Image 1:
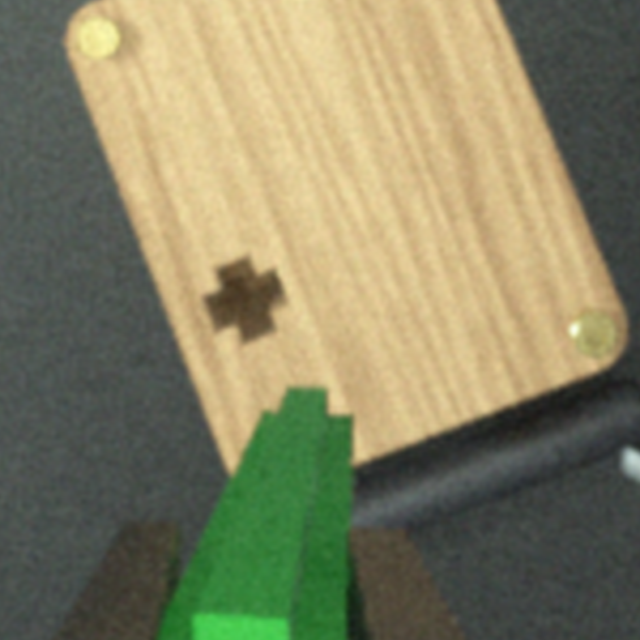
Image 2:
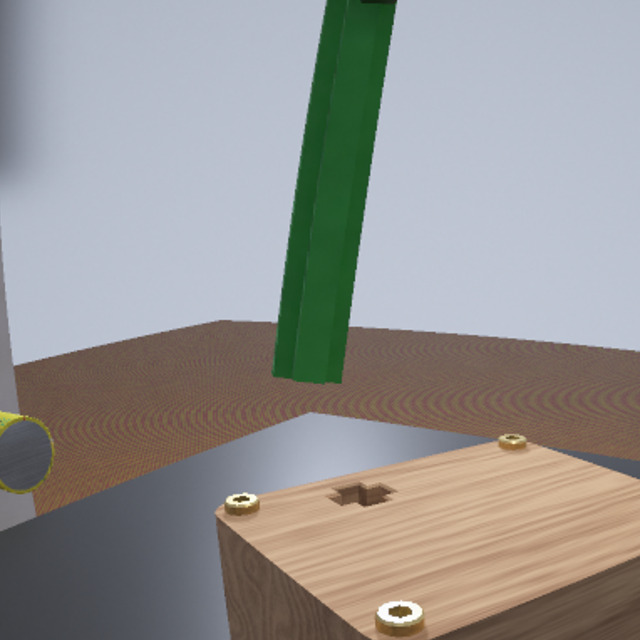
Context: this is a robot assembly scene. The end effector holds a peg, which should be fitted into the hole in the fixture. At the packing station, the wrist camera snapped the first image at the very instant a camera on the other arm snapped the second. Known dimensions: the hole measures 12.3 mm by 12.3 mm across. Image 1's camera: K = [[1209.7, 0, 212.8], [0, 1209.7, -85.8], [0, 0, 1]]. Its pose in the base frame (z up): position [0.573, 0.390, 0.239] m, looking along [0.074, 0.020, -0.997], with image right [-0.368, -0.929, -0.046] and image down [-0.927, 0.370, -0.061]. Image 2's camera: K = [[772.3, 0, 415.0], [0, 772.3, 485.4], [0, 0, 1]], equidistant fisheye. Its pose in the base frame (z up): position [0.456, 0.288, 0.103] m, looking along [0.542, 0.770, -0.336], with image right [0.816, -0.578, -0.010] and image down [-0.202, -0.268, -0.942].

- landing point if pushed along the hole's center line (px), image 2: [313, 514]
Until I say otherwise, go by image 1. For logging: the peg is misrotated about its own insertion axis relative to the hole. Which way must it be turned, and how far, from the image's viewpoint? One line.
counterclockwise 22 degrees
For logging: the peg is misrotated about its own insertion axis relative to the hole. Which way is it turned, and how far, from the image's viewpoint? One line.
clockwise 22 degrees
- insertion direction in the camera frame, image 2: [0.01, 0.94, 0.34]
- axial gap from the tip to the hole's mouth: 25.5 mm
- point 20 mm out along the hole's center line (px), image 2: [358, 394]
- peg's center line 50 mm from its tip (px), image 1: [284, 535]
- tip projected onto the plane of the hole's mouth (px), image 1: [302, 373]
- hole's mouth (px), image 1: [246, 301]
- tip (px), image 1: [307, 434]
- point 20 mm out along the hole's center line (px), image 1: [244, 339]
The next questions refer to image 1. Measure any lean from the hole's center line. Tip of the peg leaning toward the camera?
No
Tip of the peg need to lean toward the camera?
Yes
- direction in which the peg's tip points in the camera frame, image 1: [0.12, 0.23, 0.97]
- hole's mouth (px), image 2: [361, 493]
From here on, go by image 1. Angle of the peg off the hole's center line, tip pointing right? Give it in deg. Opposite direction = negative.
+4
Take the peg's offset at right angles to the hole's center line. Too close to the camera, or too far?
Too far.
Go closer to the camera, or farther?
Closer.
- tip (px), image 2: [305, 378]
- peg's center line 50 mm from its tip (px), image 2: [344, 100]
